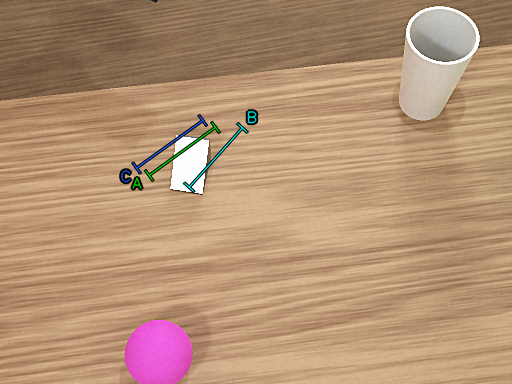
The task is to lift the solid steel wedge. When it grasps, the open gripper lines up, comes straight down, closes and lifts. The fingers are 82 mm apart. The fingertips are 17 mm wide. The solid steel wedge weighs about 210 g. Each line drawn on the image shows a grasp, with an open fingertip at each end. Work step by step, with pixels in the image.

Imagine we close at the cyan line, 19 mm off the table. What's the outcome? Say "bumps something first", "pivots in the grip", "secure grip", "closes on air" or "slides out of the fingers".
Open fingertips: [189, 187] and [242, 127]
Way in: clear.
The fingers overlap it by 11 mm from their tips.
They meet a corner or a slope.
That's too steep for friction to hold.
Answer: slides out of the fingers
